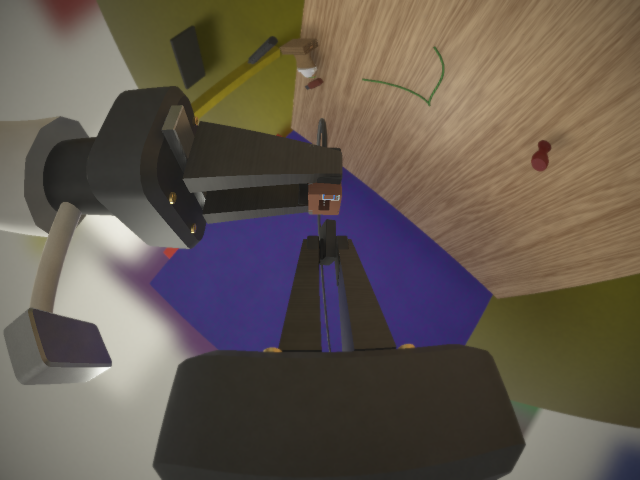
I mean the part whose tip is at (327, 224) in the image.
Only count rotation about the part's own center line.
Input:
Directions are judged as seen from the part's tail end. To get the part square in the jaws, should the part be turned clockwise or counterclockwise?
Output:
Counterclockwise
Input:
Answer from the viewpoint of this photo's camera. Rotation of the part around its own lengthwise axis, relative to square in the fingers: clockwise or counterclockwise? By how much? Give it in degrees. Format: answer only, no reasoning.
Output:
Clockwise, 15.5°
